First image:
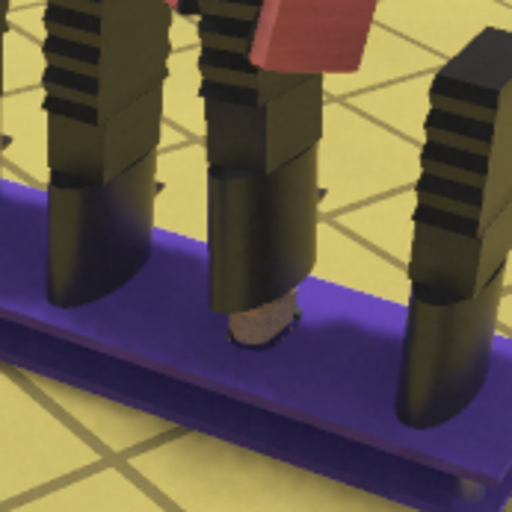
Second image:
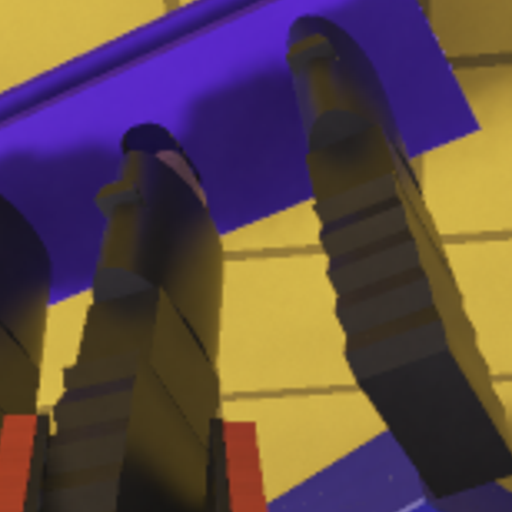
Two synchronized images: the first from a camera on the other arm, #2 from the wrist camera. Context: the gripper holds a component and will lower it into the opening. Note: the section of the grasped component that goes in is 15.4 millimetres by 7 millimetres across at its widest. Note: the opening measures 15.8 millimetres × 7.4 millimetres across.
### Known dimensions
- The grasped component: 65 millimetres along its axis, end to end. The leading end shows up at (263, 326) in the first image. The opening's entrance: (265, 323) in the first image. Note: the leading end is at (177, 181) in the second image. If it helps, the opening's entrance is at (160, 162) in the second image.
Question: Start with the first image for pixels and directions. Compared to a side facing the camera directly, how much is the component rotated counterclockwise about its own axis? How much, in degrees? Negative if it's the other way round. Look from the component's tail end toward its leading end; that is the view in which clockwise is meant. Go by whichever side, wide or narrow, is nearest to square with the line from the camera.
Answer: -29
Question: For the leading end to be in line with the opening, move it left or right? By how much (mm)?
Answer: right, 0.2 mm
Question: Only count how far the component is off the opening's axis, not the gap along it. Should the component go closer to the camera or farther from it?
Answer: Farther
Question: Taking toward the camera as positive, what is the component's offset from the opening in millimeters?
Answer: 3.6 mm
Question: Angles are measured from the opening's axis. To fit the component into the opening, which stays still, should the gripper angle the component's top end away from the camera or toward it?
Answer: Angle the top end 6 degrees toward the camera.
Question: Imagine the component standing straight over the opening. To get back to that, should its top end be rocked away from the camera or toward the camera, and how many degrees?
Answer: Toward the camera, 6 degrees.
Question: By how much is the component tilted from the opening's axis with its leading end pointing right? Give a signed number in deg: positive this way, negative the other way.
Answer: 4
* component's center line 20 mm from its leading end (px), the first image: (264, 213)
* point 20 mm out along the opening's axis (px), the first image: (275, 218)
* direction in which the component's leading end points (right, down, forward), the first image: [-0.02, 0.93, 0.38]
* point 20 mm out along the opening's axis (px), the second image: (162, 259)
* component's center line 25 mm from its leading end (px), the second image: (160, 308)
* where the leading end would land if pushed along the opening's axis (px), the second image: (177, 174)
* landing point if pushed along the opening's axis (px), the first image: (262, 335)
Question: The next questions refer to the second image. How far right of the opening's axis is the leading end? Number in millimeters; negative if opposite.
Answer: 2.6
